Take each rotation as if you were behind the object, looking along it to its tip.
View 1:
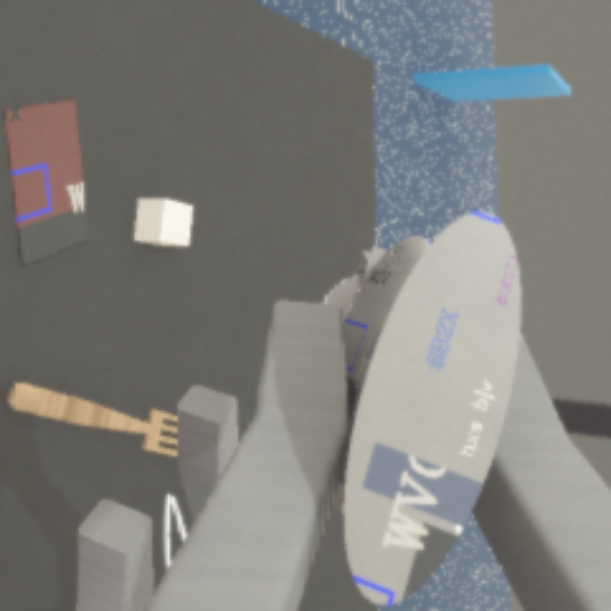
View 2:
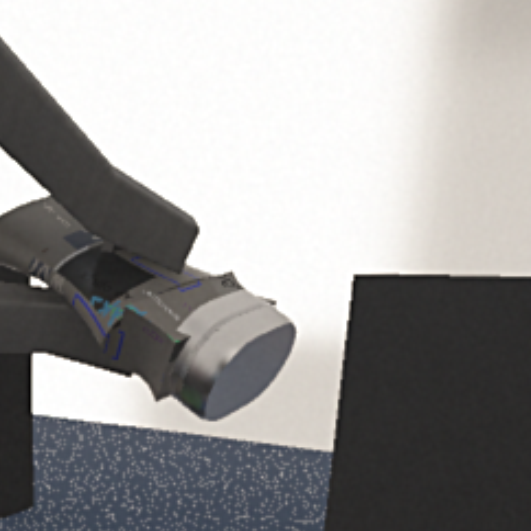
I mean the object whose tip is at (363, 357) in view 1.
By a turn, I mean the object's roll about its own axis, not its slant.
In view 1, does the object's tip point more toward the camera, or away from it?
Away
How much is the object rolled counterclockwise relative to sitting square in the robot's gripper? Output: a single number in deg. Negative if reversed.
-16
